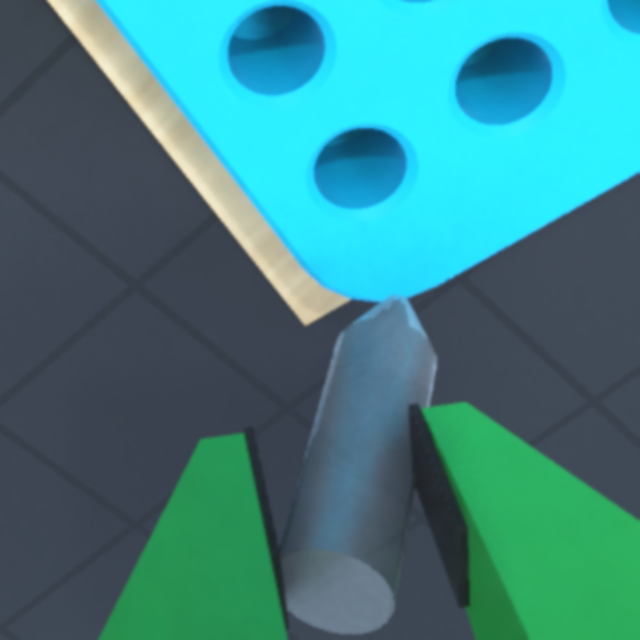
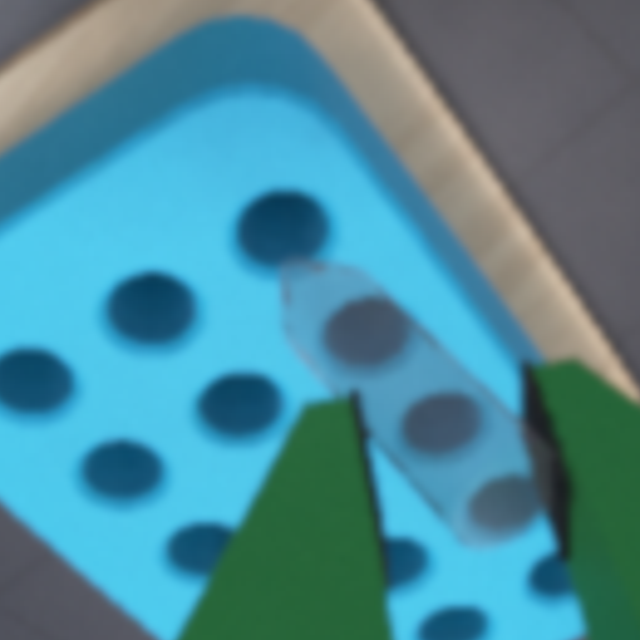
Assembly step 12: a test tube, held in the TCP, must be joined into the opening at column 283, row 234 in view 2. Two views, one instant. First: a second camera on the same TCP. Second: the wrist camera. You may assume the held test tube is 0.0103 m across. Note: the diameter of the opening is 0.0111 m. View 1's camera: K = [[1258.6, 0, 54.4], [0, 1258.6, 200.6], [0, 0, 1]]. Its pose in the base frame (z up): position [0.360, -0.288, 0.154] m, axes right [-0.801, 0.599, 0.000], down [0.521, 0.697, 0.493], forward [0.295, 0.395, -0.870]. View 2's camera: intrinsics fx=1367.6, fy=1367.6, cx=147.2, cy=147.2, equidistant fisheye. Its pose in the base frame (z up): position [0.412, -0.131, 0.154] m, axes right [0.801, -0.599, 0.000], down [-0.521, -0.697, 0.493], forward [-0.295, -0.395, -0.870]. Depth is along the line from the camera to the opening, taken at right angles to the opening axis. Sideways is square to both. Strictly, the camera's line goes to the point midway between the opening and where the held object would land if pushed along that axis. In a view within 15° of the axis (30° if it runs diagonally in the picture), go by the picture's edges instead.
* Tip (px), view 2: (290, 269)
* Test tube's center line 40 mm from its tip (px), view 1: (333, 587)
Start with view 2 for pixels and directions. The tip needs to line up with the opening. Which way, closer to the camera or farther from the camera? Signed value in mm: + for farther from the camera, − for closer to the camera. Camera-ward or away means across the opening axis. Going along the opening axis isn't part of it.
7.0
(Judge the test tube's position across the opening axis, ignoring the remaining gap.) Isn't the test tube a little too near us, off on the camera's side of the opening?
Yes
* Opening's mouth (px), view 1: (362, 173)
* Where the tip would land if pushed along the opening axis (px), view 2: (277, 183)
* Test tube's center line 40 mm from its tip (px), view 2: (504, 495)
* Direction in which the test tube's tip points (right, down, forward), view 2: [-0.35, -0.38, 0.86]
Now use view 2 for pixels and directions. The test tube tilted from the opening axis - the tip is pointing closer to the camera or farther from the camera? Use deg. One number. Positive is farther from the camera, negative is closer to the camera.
2
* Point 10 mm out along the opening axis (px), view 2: (291, 285)
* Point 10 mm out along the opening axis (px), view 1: (381, 216)
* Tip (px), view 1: (397, 303)
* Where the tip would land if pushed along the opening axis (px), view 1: (363, 224)
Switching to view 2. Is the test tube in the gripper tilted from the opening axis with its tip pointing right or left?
Left
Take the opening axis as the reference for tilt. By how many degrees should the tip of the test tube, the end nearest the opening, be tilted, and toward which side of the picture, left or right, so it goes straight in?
21° to the right
